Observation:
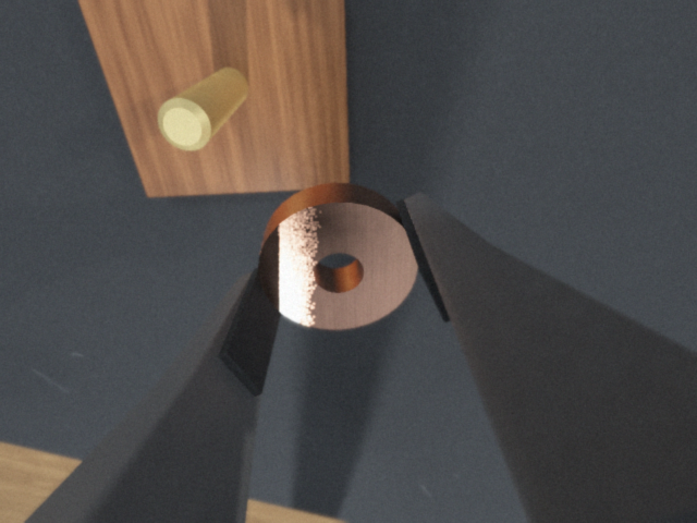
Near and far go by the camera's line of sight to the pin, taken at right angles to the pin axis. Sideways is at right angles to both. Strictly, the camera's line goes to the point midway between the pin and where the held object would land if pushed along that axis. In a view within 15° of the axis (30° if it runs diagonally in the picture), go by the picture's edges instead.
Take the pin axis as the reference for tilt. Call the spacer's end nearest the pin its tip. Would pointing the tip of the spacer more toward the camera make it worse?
Yes
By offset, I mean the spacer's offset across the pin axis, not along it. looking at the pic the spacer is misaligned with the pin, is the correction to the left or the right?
to the left
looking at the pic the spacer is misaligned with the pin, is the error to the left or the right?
to the right
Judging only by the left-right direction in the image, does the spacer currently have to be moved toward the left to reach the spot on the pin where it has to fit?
Yes
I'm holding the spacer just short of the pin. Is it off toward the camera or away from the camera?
It's off away from the camera.
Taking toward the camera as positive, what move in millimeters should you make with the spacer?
16.5 mm
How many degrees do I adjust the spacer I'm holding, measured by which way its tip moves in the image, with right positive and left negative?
2°
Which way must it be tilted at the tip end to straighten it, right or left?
right
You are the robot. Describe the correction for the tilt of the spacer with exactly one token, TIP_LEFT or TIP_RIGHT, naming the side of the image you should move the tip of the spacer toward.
TIP_RIGHT
